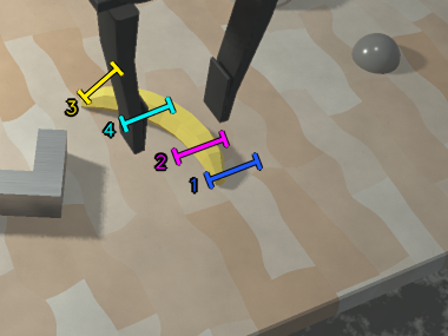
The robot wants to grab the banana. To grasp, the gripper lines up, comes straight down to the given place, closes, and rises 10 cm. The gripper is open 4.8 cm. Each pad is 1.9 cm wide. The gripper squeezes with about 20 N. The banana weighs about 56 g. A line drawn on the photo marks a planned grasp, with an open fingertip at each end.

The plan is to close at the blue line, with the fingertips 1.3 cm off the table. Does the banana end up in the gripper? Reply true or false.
false
